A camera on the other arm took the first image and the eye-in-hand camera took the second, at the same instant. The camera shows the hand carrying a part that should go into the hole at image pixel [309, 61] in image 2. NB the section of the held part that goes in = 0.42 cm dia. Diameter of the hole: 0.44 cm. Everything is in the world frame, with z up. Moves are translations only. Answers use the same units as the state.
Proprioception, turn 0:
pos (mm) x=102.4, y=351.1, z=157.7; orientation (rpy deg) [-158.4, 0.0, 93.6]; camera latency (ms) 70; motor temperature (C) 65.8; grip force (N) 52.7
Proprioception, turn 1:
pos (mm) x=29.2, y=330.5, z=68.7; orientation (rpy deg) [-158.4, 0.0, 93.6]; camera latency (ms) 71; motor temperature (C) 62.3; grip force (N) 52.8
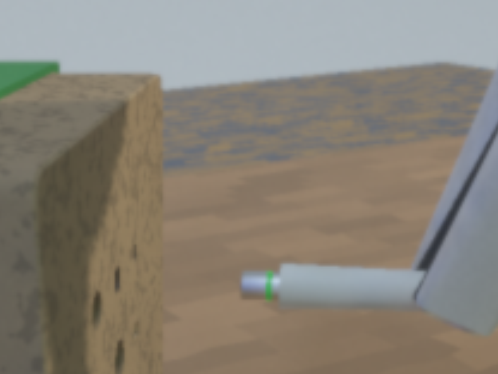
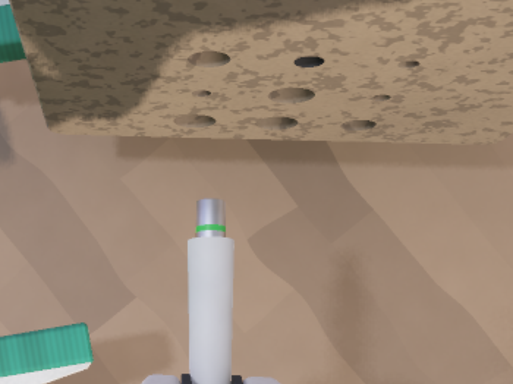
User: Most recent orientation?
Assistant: [-158.4, 0.0, 93.6]

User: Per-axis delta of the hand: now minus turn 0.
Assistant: x=-73.2, y=-20.6, z=-89.0
